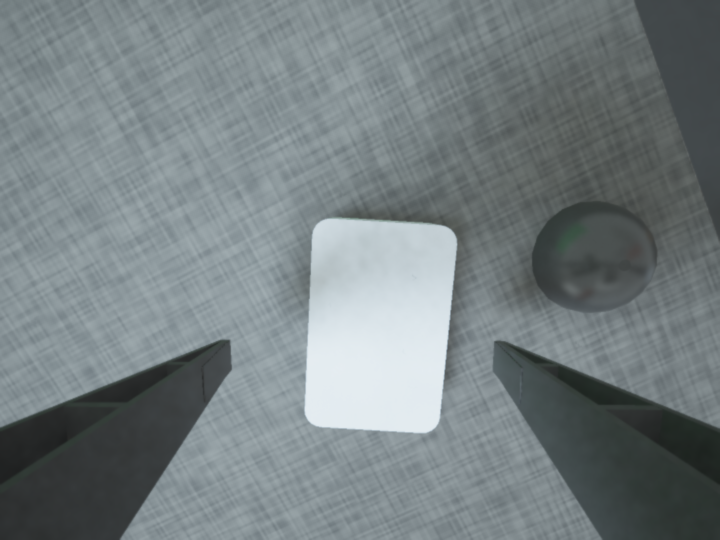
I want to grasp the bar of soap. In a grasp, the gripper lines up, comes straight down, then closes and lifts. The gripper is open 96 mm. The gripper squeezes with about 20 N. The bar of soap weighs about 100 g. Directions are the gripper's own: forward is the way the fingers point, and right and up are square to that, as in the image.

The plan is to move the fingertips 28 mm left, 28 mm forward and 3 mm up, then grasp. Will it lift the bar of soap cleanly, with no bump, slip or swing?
No

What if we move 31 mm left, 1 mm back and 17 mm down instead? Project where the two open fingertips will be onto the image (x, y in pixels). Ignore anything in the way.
[149, 400] and [408, 401]

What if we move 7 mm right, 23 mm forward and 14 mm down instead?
[266, 366] and [488, 367]

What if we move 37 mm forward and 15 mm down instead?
[259, 355] and [464, 356]

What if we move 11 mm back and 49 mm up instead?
[212, 222] and [513, 222]

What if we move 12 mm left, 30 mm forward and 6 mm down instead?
[228, 343] and [443, 344]

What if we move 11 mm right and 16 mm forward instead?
[272, 340] and [507, 341]
